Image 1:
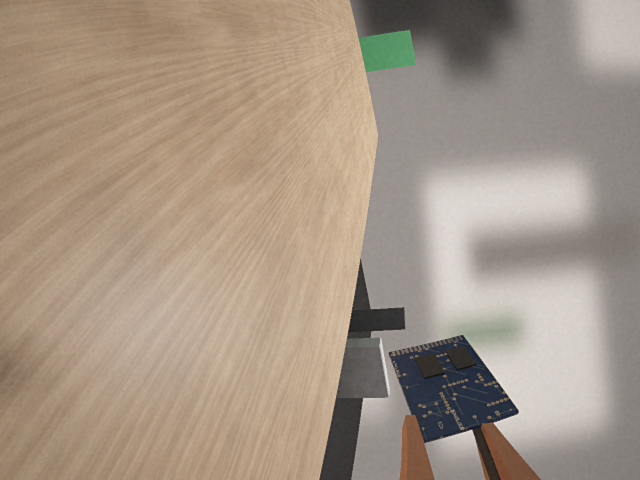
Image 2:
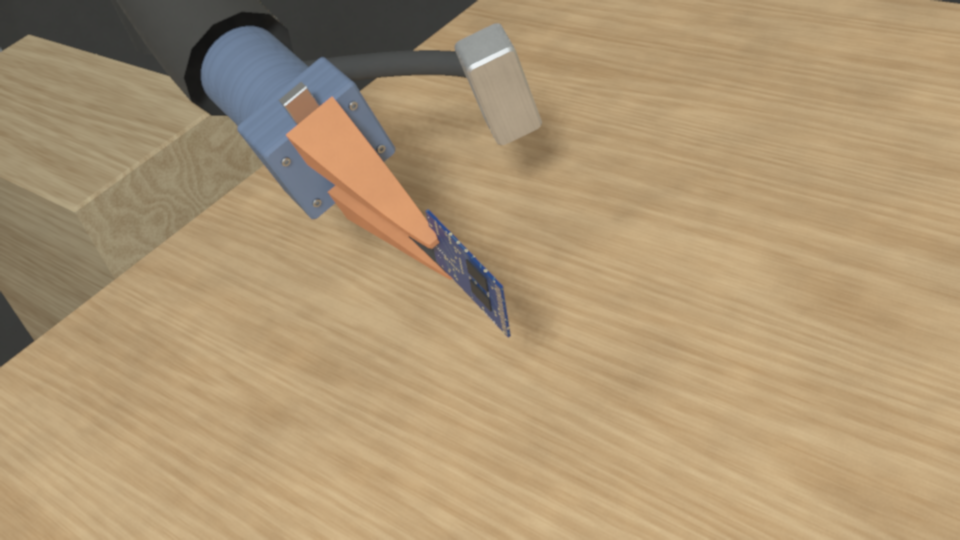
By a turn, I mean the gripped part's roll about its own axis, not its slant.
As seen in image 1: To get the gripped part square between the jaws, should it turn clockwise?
yes
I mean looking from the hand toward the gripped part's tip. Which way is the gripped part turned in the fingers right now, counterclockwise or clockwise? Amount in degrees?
12 degrees counterclockwise
